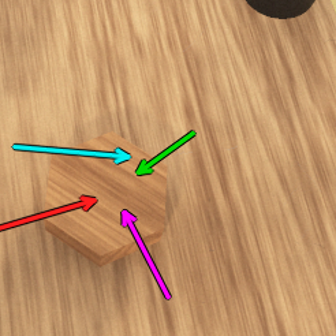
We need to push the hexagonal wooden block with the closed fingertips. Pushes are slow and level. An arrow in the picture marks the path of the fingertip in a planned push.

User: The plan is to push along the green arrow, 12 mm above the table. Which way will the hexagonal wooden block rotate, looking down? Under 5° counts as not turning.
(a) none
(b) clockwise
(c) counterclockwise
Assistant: a
